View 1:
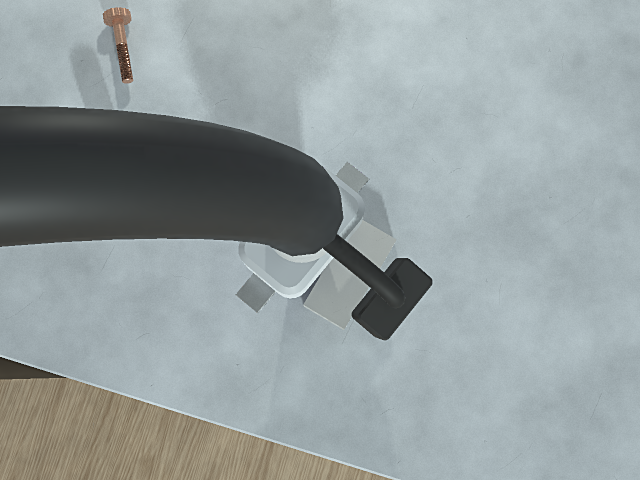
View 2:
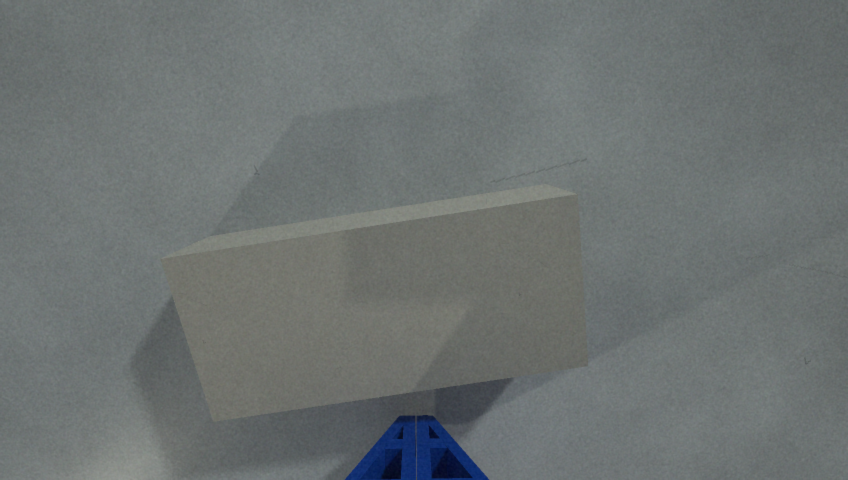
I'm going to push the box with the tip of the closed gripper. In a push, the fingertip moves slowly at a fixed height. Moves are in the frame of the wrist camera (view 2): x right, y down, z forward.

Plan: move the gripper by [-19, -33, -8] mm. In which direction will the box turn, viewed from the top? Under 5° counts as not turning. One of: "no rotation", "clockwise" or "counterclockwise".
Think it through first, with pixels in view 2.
The push goes from [416, 443] to [337, 328].
In view 2, it goes mostly up.
The center of mass is at [387, 297]. Projected to the push's height, it's at [388, 293].
The push's line passes left of the center of mass.
Pushing up, left of the center of mass, turns it clockwise.
Answer: clockwise
